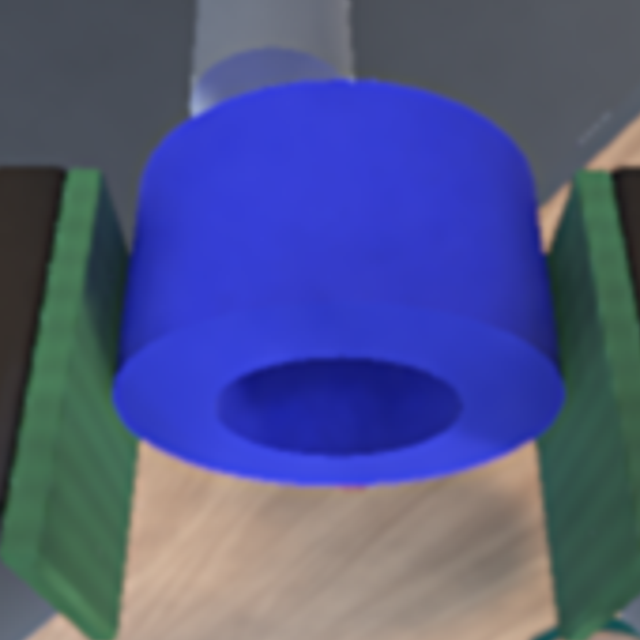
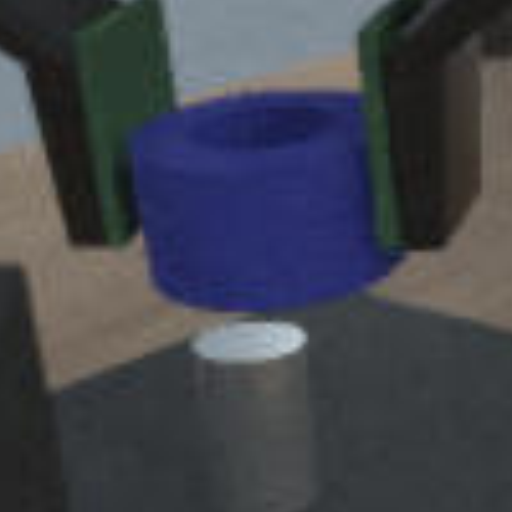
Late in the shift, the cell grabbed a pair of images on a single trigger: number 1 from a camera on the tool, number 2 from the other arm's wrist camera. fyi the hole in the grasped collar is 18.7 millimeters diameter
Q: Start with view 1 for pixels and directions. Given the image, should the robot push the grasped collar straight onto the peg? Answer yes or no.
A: No. Tilt the grasped collar's back end 2° to the right and 4° toward the viewer, pivoting on its leading end. Move the grasped collar 5 mm to the left. Then slide it straight on.
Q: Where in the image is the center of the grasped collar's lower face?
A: (337, 212)
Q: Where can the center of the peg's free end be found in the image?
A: (273, 110)
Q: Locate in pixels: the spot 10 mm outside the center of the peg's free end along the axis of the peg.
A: (273, 193)
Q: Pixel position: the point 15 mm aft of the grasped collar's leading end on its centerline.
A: (338, 371)
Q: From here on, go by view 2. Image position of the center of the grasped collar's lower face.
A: (280, 262)
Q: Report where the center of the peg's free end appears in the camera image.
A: (249, 341)
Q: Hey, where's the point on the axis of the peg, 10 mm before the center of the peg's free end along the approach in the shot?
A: (243, 270)
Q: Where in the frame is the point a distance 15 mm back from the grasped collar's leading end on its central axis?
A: (265, 152)
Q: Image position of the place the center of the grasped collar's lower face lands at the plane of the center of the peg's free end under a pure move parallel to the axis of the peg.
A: (286, 345)
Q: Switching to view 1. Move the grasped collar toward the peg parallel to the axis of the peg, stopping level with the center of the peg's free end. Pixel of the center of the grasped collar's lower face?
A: (332, 115)
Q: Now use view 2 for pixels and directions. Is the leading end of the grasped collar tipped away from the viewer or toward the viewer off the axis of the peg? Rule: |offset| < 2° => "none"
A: away
